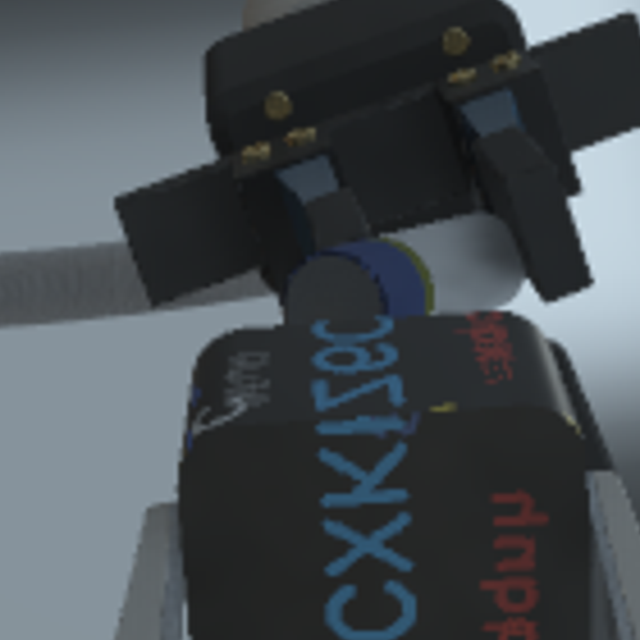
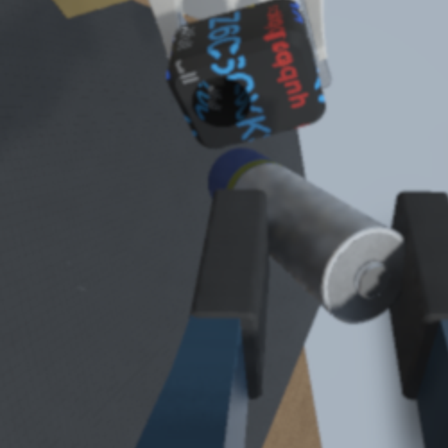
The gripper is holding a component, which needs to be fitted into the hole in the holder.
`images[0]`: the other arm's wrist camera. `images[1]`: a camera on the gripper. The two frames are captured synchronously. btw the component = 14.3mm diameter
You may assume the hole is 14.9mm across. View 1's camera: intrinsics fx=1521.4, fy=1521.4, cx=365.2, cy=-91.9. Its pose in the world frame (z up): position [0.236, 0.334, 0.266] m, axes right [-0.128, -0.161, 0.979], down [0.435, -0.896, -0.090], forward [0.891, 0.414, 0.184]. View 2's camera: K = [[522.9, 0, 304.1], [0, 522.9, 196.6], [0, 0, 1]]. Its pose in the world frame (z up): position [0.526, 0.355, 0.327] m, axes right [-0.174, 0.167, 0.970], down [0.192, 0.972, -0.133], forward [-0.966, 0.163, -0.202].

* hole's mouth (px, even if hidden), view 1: [308, 452]
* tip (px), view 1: [332, 310]
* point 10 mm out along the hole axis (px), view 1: [307, 404]
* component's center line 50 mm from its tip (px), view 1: [482, 261]
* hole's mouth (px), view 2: [221, 103]
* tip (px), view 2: [239, 179]
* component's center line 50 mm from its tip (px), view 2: [369, 277]
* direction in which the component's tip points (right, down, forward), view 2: [-0.46, -0.29, 0.84]
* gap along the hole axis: 27.0 mm
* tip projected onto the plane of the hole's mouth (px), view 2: [237, 108]
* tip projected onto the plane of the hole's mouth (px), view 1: [339, 425]
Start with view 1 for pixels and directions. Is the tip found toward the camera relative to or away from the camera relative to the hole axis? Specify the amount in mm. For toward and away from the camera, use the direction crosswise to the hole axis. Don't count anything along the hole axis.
toward, 2.8 mm
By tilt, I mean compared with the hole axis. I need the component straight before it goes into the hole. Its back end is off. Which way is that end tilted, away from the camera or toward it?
Away from the camera.
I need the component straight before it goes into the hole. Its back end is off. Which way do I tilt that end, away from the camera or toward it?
Toward the camera.
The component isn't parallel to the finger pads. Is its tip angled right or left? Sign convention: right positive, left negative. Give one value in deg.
-26
